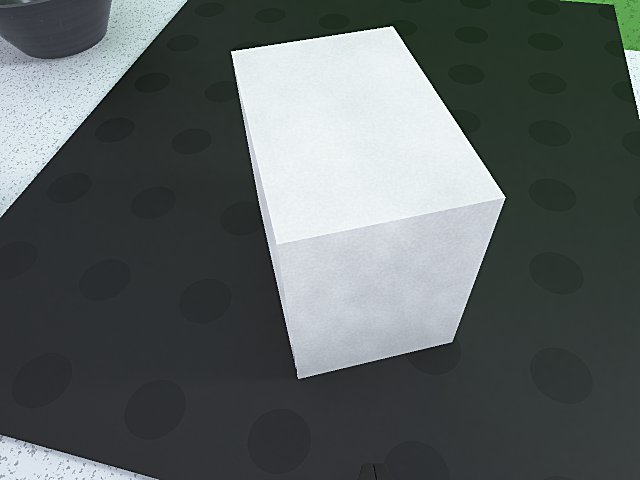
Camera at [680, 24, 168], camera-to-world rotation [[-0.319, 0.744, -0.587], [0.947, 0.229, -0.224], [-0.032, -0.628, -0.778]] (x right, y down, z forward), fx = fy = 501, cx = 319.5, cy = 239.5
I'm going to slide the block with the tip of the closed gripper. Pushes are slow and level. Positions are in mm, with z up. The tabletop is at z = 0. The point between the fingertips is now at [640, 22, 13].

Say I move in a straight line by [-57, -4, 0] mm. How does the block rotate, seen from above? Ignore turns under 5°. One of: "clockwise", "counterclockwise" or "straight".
counterclockwise

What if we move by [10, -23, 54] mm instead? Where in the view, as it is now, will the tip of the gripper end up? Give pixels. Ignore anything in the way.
[264, 412]
